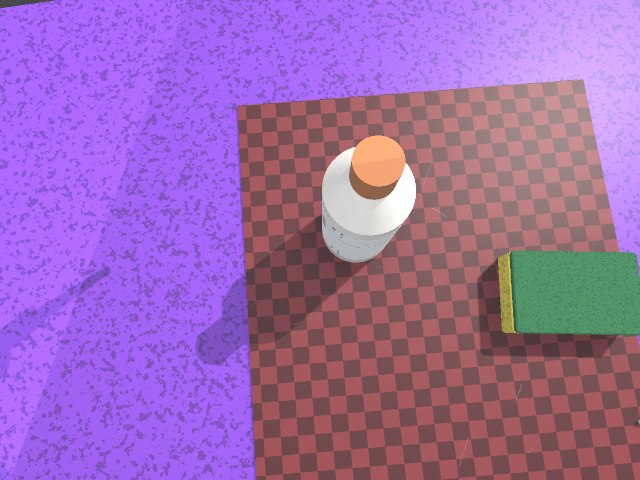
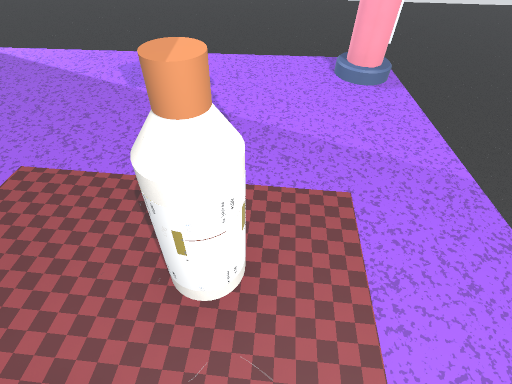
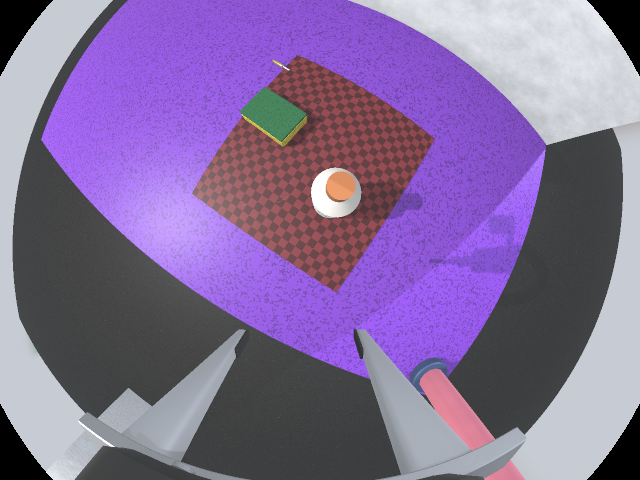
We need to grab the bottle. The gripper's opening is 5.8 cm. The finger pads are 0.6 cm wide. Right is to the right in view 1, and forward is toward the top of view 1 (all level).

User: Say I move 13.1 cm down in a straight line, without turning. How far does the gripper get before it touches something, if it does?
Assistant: All the way
